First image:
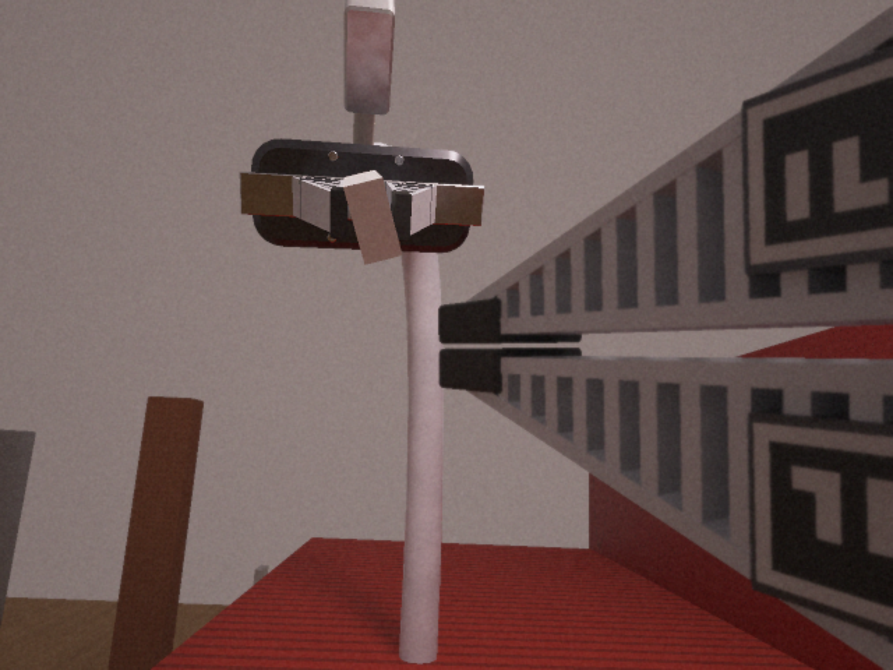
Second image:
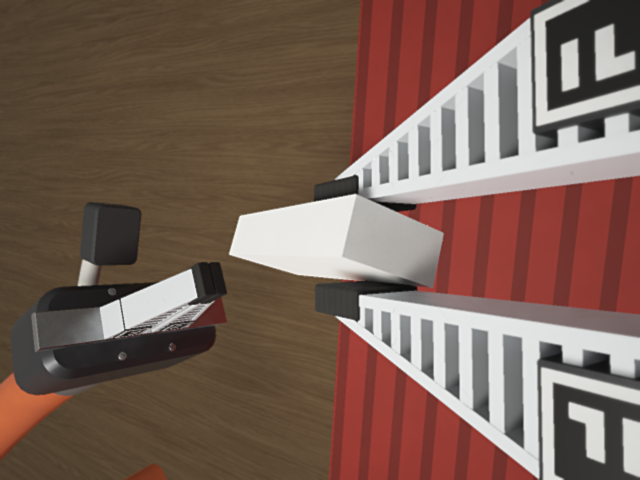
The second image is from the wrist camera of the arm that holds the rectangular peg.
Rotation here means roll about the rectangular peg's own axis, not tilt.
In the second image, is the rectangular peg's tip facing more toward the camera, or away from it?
Away
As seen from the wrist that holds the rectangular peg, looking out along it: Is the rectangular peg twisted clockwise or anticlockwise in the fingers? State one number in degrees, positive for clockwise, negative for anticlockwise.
17
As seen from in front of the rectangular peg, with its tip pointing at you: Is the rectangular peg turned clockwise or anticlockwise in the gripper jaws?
Anticlockwise
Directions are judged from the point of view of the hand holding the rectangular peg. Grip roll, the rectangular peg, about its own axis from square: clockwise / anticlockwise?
Clockwise
